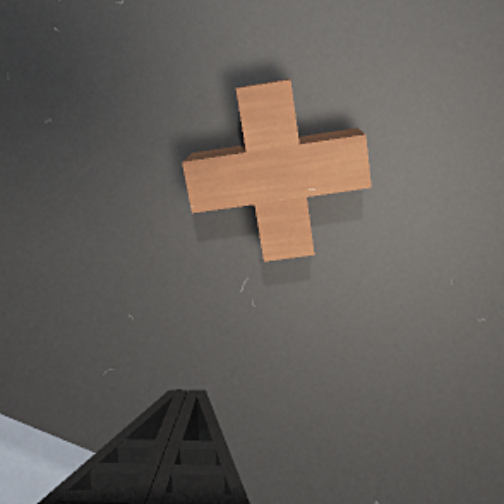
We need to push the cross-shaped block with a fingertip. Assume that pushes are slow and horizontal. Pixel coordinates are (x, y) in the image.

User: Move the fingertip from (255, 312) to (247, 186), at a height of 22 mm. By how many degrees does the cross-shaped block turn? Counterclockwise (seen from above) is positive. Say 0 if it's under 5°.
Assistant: -10
